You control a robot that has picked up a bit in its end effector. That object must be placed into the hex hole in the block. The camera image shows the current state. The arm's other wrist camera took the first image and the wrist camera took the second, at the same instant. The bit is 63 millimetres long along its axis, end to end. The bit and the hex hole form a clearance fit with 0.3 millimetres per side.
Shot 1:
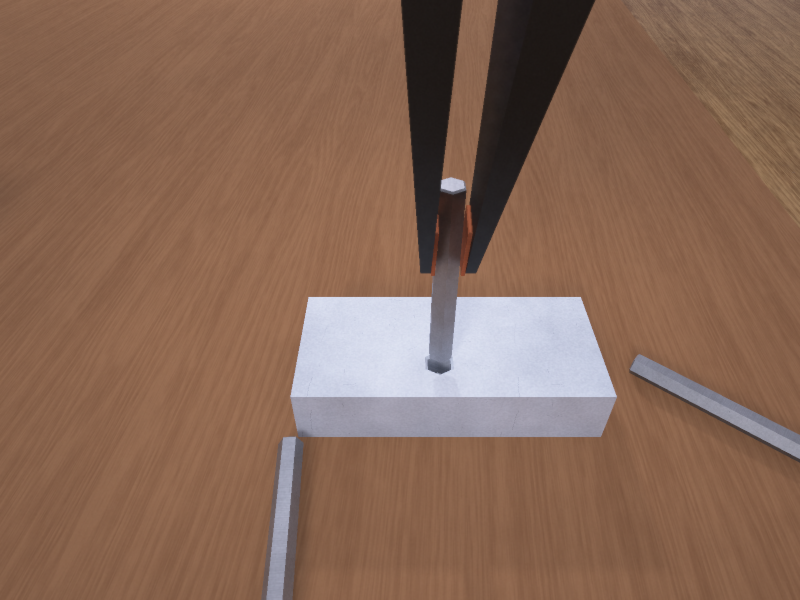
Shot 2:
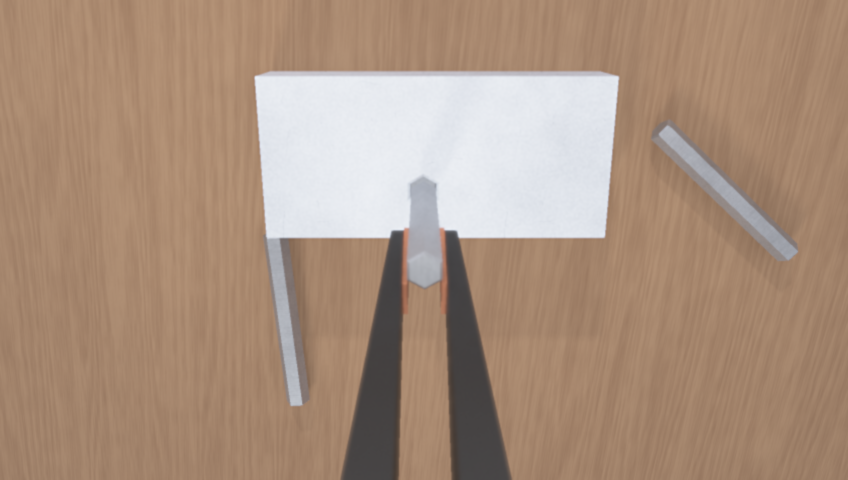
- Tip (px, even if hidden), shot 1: (440, 354)
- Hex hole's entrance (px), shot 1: (439, 363)
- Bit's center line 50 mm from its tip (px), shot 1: (448, 228)
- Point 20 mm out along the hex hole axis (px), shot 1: (442, 319)
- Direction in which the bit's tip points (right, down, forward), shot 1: [0.00, 0.75, 0.67]
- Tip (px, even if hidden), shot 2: (423, 194)
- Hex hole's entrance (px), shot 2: (423, 191)
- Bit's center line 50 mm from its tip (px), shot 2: (424, 249)
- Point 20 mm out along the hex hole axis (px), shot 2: (423, 209)
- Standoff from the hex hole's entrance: 4.1 mm
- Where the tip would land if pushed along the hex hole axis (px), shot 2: (423, 191)
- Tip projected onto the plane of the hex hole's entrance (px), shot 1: (439, 362)
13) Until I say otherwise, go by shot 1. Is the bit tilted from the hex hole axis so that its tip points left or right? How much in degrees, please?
0 deg
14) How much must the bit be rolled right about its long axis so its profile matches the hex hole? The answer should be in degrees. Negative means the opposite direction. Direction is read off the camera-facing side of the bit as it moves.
0
